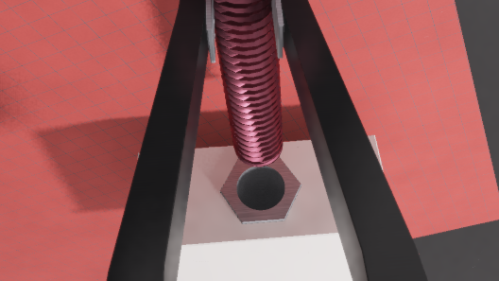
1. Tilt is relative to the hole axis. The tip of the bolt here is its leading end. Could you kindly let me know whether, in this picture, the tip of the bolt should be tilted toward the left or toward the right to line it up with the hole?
The tip should be tilted toward the left.
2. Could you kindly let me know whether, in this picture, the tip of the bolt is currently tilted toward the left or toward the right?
The tip is tilted toward the right.
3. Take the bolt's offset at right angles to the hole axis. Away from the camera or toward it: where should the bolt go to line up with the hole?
Toward it
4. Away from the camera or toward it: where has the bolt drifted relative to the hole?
Away from it
